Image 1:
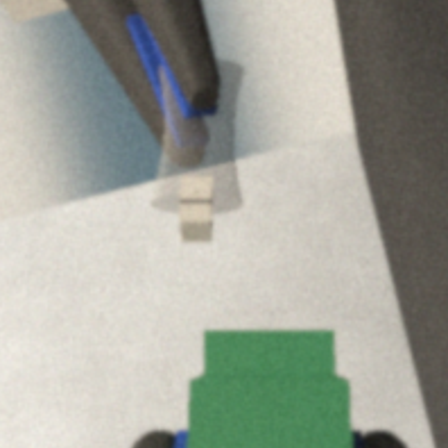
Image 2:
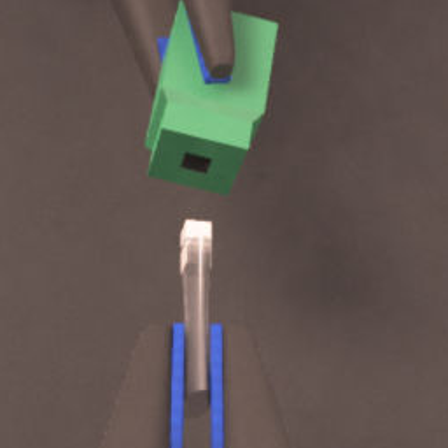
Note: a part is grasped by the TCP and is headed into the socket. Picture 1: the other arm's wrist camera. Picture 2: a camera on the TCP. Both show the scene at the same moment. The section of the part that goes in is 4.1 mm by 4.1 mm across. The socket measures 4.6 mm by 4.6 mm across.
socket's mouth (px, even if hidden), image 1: [269, 359]
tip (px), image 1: [195, 231]
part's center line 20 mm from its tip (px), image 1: [199, 120]
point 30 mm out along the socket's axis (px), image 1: [269, 155]
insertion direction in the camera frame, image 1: [0.00, 0.88, -0.48]
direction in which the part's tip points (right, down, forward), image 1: [0.00, 0.79, -0.61]
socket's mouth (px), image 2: [196, 163]
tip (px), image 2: [196, 227]
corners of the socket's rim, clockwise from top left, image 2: [185, 152], [211, 159], [205, 173], [180, 167]
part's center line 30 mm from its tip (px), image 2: [196, 403]
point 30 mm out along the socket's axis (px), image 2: [168, 313]
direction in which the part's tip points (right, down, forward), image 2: [0.01, -0.89, 0.46]
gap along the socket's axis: 19 mm
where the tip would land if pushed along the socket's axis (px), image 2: [212, 133]
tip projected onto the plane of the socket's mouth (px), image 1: [191, 363]
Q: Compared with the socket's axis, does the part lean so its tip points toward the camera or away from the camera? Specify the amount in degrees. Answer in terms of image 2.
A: toward, 1 degree
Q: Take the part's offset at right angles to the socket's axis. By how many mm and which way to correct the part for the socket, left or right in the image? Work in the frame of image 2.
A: 2 mm left
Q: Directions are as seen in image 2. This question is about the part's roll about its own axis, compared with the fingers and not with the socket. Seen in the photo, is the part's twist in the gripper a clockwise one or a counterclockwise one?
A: It's a clockwise twist.
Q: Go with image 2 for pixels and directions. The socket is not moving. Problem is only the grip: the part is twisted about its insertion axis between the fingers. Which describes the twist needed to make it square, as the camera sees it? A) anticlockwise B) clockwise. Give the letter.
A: A
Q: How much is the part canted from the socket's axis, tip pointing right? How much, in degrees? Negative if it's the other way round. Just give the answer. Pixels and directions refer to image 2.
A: -9
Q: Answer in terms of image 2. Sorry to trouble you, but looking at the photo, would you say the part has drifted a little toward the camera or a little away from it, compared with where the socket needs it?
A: toward
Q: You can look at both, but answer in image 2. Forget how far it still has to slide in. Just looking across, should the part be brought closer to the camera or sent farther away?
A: farther away
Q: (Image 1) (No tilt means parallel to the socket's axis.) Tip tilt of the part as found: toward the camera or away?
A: As found, the tip is tilted 9° toward the camera.
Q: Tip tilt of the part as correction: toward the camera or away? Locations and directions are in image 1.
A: As correction, the tip should be tilted 9° away from the camera.
